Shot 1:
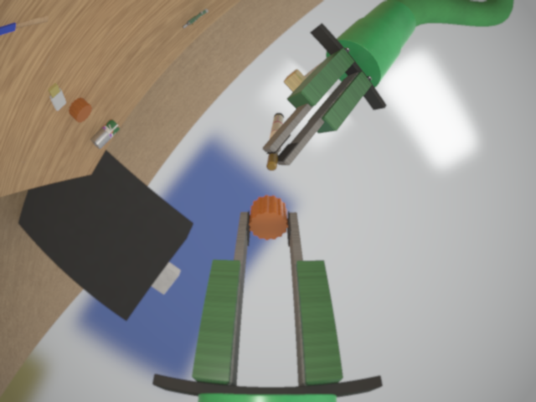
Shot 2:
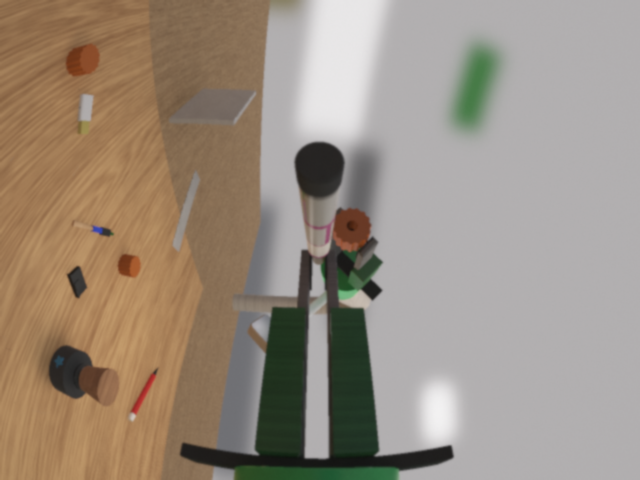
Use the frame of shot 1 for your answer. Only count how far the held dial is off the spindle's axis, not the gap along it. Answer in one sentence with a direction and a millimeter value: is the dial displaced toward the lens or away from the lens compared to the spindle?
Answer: It is displaced 34.5 mm away from the lens.
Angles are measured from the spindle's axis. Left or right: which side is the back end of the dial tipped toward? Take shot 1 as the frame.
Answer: Right
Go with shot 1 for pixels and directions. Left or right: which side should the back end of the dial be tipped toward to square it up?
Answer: Left
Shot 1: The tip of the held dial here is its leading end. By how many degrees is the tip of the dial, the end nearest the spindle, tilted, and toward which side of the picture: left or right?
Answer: 4° to the left
